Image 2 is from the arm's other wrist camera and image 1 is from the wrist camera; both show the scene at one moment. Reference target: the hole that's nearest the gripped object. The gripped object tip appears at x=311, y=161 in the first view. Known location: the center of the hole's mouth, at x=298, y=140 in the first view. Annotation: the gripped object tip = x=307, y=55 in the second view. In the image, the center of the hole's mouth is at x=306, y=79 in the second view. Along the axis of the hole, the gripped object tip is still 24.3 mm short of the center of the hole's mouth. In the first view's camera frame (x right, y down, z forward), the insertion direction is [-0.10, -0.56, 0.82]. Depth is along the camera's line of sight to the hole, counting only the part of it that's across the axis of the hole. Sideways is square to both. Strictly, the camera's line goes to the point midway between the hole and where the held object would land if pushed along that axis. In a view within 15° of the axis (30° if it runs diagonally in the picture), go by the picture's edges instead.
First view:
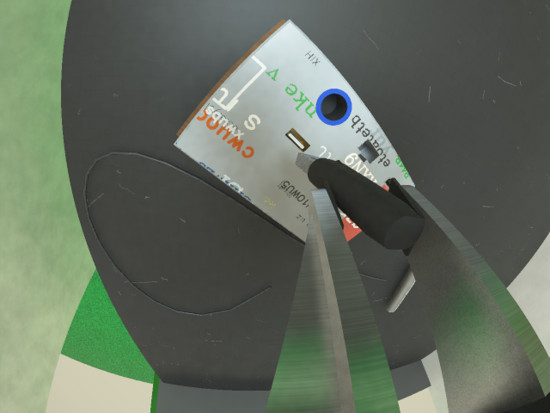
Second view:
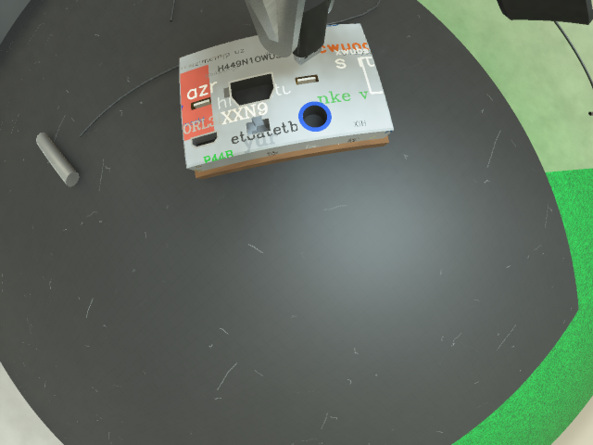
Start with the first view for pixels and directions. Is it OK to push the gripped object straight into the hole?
Not yet. Tilt the gripped object's tail end 12 degrees to the left, pivoting on its tip. Twist it 28 degrees clockwise, as seen from its tail end. Then push it straight in.

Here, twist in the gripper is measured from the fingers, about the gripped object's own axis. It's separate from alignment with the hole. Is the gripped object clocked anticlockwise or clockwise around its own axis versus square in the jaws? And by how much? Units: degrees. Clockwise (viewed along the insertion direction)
20 degrees clockwise

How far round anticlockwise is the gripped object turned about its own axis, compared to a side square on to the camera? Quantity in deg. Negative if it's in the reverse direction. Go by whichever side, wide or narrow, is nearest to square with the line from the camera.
19
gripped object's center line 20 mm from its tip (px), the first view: x=341, y=182
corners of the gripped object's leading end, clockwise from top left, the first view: x=298, y=151, x=327, y=159, x=323, y=170, x=294, y=164
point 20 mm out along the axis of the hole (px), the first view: x=308, y=157
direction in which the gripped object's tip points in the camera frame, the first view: [-0.28, -0.46, 0.84]
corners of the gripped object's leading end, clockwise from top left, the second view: x=293, y=59, x=315, y=44, x=321, y=51, x=300, y=66
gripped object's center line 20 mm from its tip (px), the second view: x=307, y=36
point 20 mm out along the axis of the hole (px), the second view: x=307, y=60
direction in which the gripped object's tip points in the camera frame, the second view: [0.05, -0.28, 0.96]
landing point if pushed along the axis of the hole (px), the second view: x=306, y=79
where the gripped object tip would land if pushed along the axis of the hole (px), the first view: x=298, y=140

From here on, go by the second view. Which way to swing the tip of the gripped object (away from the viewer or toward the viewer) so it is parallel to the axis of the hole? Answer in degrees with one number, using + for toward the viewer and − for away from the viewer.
12
